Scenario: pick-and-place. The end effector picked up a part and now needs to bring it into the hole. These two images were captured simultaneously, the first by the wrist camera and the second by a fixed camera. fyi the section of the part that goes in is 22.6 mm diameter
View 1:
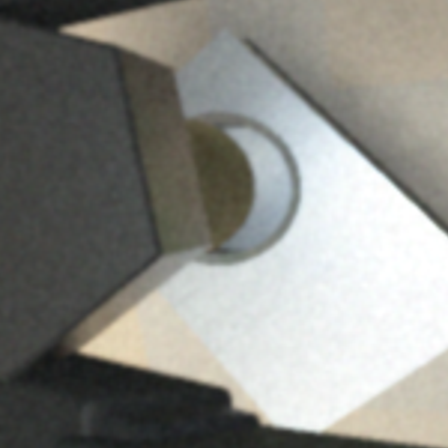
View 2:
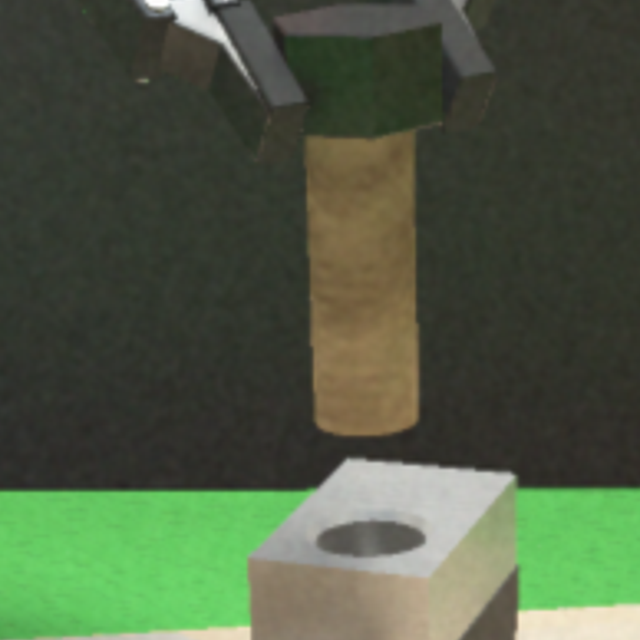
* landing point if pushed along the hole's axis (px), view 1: (214, 187)
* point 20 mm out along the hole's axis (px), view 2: (367, 448)
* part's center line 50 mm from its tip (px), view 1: (87, 187)
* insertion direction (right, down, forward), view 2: [0.06, 0.90, 0.44]
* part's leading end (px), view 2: (366, 418)
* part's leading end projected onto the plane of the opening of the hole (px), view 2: (369, 533)
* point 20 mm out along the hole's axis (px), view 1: (191, 188)
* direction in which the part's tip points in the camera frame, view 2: [0.06, 0.90, 0.44]
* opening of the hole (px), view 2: (370, 532)
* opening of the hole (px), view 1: (215, 188)
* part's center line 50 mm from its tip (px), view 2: (360, 193)
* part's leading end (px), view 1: (180, 187)
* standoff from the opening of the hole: 27.1 mm
